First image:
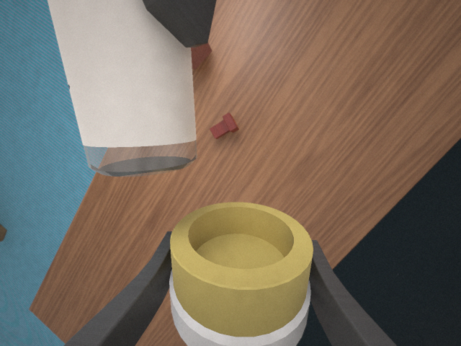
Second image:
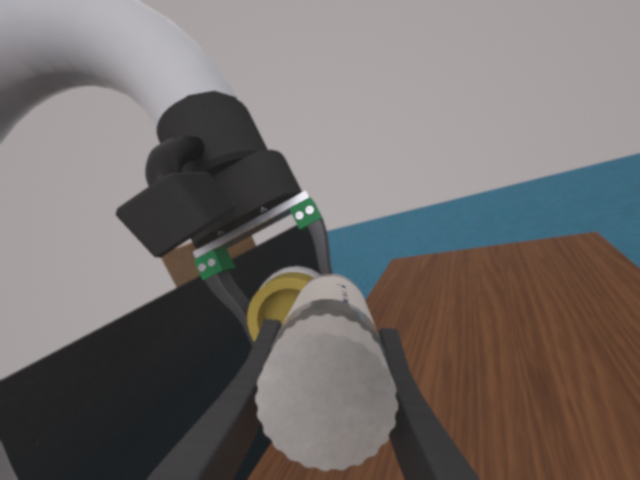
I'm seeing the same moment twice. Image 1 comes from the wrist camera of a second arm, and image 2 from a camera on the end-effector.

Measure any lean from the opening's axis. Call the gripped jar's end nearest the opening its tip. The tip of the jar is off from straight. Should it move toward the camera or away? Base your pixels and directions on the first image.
toward
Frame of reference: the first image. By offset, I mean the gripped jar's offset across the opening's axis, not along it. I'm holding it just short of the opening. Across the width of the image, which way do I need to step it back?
To the right.
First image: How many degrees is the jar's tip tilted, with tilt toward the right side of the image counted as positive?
1.7°
